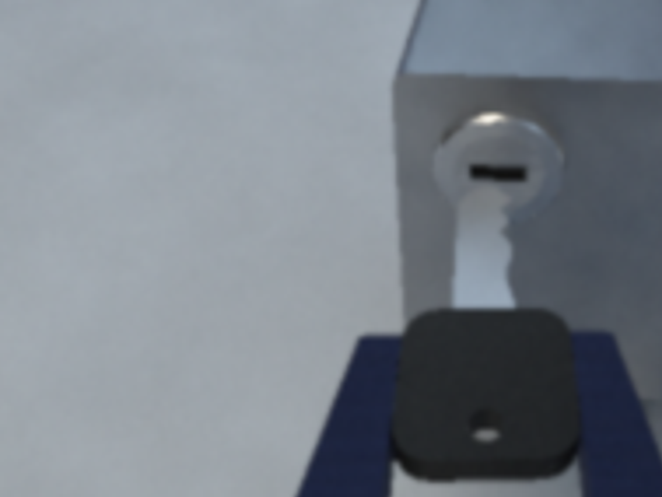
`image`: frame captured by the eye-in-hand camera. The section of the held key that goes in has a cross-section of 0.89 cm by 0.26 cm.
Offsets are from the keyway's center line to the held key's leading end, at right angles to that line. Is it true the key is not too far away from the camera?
No
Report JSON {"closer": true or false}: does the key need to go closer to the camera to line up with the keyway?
{"closer": true}
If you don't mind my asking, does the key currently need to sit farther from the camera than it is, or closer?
closer
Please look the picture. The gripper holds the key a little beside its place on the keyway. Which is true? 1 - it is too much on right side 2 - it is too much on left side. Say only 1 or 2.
2
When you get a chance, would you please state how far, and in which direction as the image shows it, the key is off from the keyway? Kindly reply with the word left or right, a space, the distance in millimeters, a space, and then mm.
left 1.6 mm
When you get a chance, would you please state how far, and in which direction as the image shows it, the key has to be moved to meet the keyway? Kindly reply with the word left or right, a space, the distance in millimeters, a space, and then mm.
right 1.6 mm
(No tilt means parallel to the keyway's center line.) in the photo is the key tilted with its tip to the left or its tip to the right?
left
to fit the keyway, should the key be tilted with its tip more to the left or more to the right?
right
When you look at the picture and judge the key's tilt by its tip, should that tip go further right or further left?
The tip should go further right.
